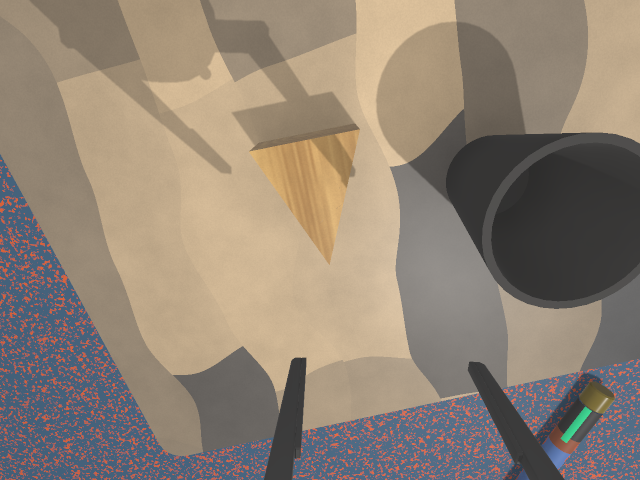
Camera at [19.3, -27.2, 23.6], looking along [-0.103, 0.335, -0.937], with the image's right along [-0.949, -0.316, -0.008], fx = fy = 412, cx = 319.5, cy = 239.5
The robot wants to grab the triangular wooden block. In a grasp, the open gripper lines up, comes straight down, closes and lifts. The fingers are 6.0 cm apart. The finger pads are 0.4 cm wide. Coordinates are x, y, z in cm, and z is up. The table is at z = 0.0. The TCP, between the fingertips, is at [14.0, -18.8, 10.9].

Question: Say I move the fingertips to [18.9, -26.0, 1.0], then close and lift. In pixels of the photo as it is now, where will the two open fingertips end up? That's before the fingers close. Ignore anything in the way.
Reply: [267, 111] and [382, 114]

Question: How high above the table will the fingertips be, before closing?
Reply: 1.0 cm

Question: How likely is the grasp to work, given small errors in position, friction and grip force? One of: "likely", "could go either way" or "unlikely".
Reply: unlikely

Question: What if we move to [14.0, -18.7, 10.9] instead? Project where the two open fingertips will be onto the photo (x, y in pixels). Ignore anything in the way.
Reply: [305, 363] and [466, 367]

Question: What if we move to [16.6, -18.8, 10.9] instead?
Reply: [239, 342] and [404, 346]
